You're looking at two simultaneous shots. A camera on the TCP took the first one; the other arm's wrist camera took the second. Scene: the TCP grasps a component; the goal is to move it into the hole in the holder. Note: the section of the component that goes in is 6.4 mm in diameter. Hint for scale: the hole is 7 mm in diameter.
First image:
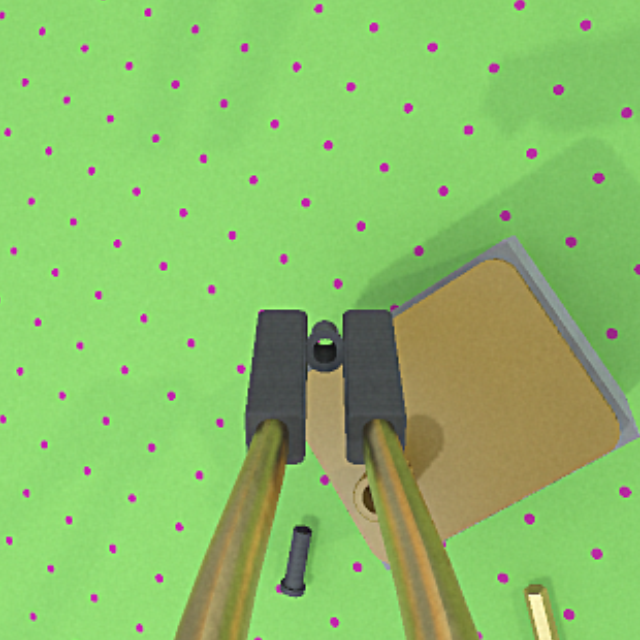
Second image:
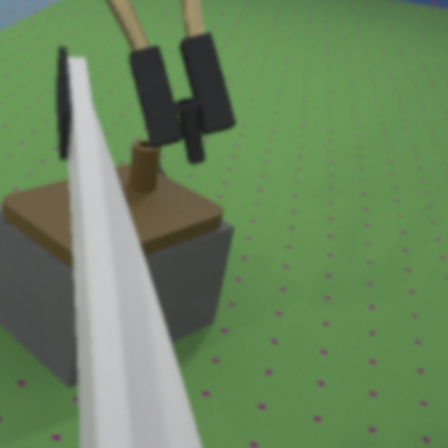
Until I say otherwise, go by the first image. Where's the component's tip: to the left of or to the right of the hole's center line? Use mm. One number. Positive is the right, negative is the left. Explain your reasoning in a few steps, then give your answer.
Tip at (324, 334), hole at (375, 499)
Gap along the axis ≈ 11.3 mm
Pushed straight in, it lands at (338, 327)
Its miss has a component of 37.2 px to the left
Scale that way ≈ 4.03 px/mm
Offset = 37.2 / 4.03 = 9.2 mm
Answer: -9.2
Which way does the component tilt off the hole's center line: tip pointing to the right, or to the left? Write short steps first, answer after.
Tip at (324, 334)
20 mm back along its center line: (325, 350)
If it were straight, that would be at (295, 348)
The difference has a component of 27.8 px to the right
At about 4.68 px/mm, that's 27.8 / 4.68 = 5.9 mm
Its rear end leans asin(5.9 / 20) = 17° that way, so its tip points to the left
Answer: Left
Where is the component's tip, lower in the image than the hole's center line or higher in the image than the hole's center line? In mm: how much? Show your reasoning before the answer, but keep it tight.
Tip at (324, 334), hole at (375, 499)
Gap along the axis ≈ 11.3 mm
Pushed straight in, it lands at (338, 327)
Its miss has a component of 168.5 px toward the top of the picture
Scale that way ≈ 4.17 px/mm
Offset = 168.5 / 4.17 = 40.4 mm
Answer: 40.4 mm higher
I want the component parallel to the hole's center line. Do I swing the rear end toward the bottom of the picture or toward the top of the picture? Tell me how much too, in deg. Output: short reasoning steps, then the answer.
Tip at (324, 334)
20 mm back along its center line: (325, 350)
If it were straight, that would be at (295, 348)
The difference has a component of 1.2 px toward the bottom of the picture
At about 4.94 px/mm, that's 1.2 / 4.94 = 0.2 mm
Its rear end leans asin(0.2 / 20) = 1° that way, so its tip points toward the top of the picture
Answer: 1° up
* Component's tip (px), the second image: (196, 160)
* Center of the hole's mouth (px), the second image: (147, 144)
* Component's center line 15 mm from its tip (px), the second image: (189, 119)
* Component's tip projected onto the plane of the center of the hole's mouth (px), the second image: (192, 190)
